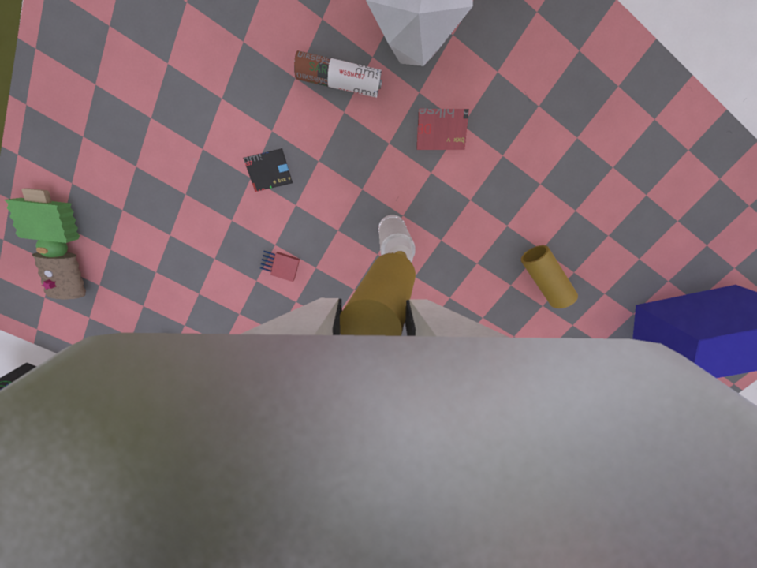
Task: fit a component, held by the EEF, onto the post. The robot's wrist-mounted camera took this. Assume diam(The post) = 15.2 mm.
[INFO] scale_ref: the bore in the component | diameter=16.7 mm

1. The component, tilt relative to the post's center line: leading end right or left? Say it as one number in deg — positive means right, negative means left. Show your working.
Leading end at [393, 273]
30 mm back along its center line: [380, 303]
If it were straight, that would be at [398, 303]
The difference has a component of 17.6 px left
At about 2.75 px/mm, that's 17.6 / 2.75 = 6.4 mm
Its rear end leans asin(6.4 / 30) = 12° that way, so its leading end points right
So: 12

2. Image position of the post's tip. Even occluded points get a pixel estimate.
[401, 263]

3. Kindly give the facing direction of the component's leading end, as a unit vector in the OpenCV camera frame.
[0.21, -0.38, 0.90]

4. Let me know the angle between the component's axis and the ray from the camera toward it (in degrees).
23°

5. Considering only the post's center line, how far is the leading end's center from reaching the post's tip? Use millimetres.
13.7 mm

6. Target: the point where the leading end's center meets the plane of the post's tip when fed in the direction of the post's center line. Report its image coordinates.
[391, 264]
